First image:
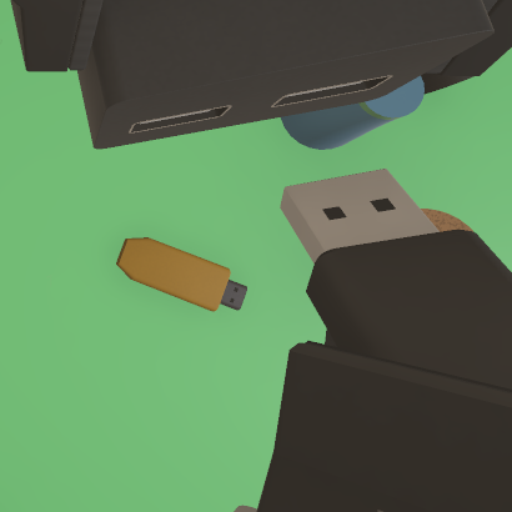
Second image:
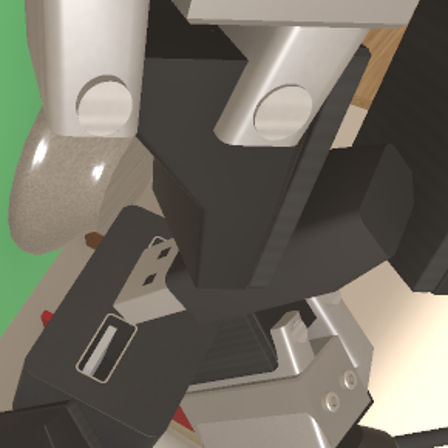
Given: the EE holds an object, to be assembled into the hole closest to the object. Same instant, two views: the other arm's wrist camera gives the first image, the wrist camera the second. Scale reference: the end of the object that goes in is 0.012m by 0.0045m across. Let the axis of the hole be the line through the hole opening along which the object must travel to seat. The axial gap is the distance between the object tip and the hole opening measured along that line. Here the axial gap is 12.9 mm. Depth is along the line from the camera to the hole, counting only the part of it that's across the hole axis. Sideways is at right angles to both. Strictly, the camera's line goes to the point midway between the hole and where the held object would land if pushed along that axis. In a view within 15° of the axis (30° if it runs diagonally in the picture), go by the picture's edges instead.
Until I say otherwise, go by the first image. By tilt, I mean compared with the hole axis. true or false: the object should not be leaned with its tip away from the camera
true

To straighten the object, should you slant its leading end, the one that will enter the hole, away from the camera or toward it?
toward

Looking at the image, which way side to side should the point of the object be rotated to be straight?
Right

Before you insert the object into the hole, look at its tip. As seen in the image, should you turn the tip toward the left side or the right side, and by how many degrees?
The right side, 14 degrees

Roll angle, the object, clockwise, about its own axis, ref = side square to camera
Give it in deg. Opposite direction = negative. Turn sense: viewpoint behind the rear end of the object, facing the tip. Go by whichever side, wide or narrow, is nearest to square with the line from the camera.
+28

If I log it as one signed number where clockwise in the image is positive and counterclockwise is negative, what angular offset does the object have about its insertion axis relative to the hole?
-2°

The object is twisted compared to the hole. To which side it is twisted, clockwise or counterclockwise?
Counterclockwise

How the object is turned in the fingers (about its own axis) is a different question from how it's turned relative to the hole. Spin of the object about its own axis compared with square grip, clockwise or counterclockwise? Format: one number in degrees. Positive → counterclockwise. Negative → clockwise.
-33

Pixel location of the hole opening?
[329, 91]

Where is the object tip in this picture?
[330, 187]

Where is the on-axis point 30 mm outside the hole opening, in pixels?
[400, 316]

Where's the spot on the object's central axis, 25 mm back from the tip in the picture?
[458, 366]

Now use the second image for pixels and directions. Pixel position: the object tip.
[137, 287]

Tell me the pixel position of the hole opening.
[107, 347]

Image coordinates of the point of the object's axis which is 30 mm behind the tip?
[334, 218]

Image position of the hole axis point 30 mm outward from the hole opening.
[165, 224]

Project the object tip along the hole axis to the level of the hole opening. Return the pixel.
[115, 333]

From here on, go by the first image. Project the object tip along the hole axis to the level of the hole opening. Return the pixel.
[302, 96]

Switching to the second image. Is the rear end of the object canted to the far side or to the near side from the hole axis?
Near side
